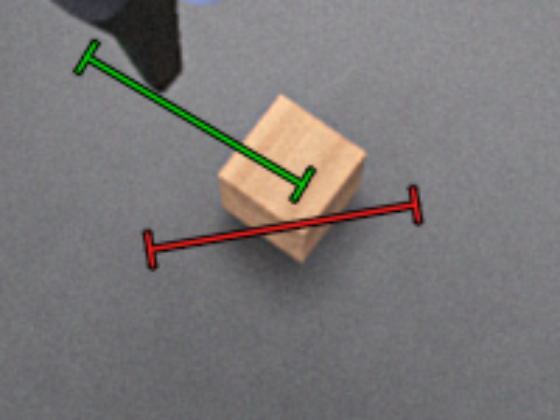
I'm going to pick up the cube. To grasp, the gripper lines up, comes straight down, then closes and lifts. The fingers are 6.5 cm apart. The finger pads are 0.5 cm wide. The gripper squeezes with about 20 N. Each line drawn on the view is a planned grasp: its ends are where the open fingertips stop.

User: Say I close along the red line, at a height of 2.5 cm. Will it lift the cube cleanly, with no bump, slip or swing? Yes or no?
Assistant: No
